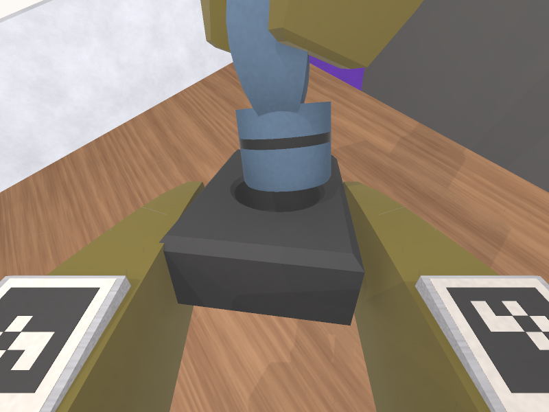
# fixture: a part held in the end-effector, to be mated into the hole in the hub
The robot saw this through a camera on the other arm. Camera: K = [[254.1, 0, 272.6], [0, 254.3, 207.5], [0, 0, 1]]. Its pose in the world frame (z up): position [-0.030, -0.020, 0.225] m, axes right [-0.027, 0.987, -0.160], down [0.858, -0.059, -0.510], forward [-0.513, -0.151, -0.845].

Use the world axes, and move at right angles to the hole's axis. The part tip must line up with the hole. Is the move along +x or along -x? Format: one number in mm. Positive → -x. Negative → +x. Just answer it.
3.0

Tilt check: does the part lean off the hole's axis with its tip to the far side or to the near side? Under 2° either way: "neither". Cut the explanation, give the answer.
Near side

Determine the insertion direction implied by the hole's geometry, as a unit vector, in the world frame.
[0.48, -0.15, -0.86]

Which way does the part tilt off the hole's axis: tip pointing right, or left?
Right

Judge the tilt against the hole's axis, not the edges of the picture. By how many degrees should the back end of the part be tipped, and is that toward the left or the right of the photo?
6°, toward the right.

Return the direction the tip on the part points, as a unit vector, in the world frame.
[0.62, -0.03, -0.79]

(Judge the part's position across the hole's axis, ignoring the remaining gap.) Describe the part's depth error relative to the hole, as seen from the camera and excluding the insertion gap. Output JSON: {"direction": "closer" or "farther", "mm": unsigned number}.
{"direction": "closer", "mm": 3.4}

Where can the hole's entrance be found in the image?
(277, 187)

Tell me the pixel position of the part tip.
(287, 179)

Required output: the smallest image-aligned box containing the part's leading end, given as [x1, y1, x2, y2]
[246, 170, 328, 191]

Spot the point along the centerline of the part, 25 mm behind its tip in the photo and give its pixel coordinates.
(279, 57)

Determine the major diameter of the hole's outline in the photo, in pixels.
86 px

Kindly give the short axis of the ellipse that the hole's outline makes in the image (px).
38 px

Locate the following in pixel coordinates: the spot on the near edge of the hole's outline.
(275, 209)

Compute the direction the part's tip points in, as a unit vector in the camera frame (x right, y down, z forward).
[0.08, 0.93, 0.35]

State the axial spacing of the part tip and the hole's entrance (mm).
3.9 mm

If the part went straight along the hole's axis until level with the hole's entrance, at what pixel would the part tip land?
(286, 194)

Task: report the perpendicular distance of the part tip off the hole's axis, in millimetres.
4.1 mm

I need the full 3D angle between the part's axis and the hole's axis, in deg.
11°
